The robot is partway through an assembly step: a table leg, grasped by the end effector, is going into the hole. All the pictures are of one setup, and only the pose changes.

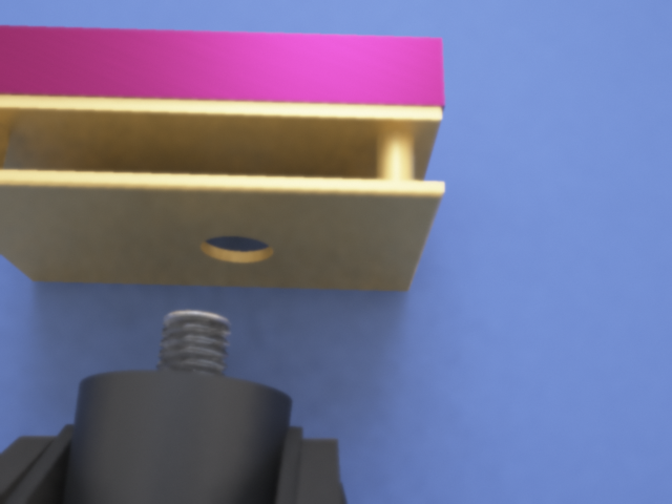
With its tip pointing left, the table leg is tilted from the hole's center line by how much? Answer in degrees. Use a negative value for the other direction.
-1
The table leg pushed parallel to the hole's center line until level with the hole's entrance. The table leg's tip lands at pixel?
(205,247)

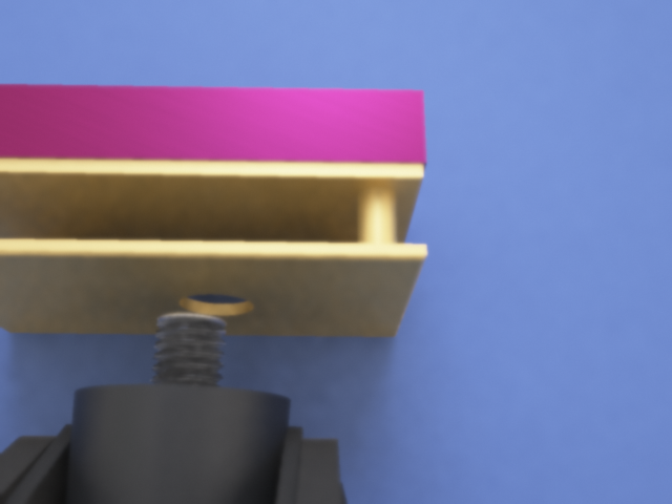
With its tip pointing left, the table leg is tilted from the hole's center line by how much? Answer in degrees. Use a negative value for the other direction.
0
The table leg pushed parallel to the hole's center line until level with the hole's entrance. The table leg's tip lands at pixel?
(193,299)

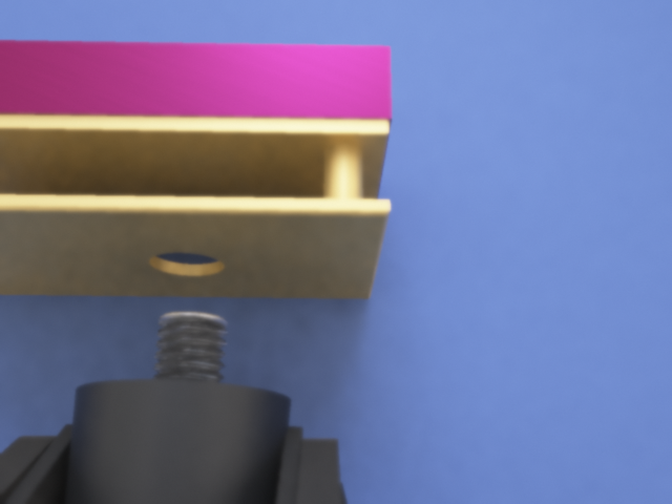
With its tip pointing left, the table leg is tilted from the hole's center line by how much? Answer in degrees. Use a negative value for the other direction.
-1
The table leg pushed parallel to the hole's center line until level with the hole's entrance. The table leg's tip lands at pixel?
(198,264)

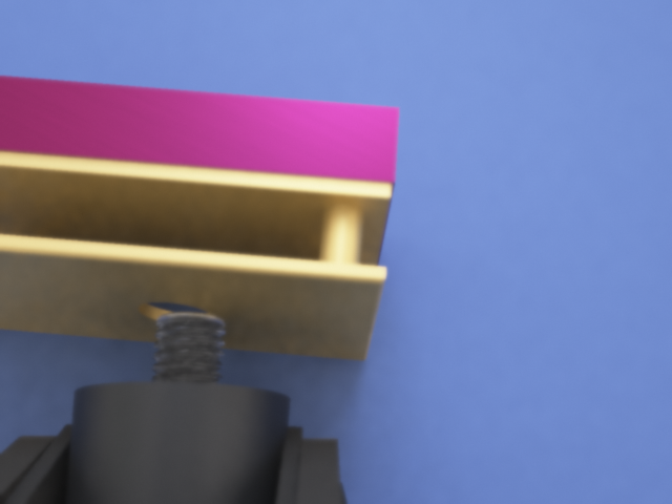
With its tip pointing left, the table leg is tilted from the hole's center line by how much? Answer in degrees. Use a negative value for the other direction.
+5
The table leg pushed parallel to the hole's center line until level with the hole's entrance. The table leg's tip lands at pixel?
(192,315)

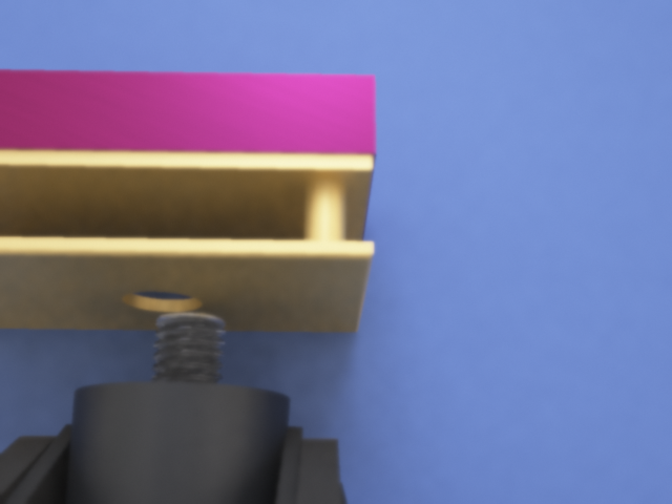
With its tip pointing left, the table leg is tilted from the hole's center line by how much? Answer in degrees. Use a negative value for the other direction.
0
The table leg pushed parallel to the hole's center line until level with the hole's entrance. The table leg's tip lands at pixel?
(192,307)

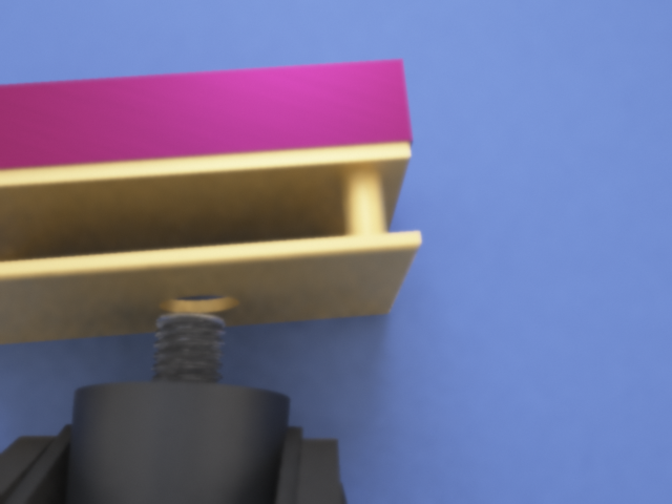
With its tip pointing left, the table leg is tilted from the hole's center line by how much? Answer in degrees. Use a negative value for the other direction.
-6
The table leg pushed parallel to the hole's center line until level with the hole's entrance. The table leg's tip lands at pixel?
(191,310)

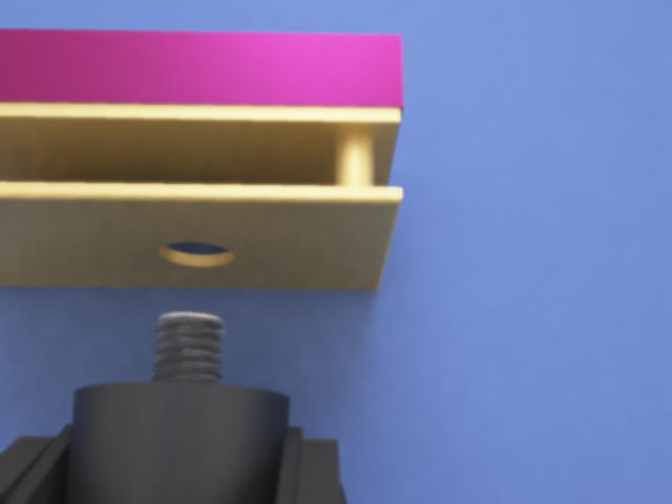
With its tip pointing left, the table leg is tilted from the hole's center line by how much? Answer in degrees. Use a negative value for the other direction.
0
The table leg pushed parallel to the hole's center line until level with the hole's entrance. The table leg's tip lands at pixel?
(196,254)

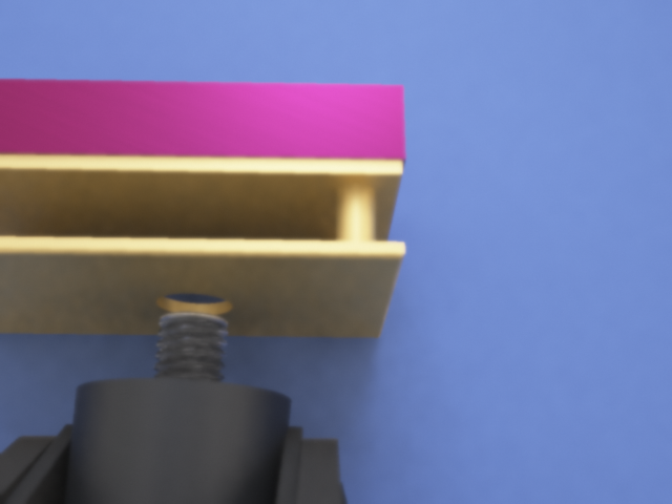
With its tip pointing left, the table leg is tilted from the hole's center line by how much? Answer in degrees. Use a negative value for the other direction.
-1
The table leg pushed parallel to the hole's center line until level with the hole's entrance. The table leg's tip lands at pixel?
(195,304)
